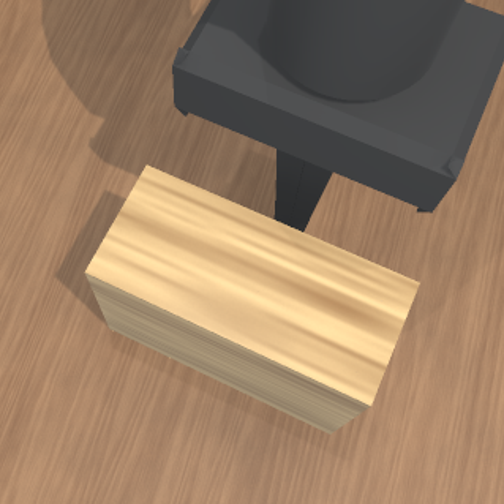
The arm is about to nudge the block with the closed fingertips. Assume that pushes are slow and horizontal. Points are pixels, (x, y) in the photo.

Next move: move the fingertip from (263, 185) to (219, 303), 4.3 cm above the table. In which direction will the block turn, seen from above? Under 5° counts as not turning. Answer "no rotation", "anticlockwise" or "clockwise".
anticlockwise
